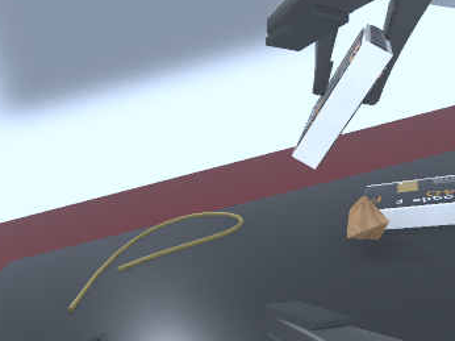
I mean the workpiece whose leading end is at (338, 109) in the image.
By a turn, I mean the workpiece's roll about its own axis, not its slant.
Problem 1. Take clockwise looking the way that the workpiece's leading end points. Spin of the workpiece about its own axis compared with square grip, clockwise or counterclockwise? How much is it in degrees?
Counterclockwise, 17°
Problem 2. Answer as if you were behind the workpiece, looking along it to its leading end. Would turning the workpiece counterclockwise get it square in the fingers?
No
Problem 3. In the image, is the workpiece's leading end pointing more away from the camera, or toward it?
Toward
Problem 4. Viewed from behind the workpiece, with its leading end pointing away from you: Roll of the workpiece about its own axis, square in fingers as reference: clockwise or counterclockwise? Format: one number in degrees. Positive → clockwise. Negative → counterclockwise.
-17
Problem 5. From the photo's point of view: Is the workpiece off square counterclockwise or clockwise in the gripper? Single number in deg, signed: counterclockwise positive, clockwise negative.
-17
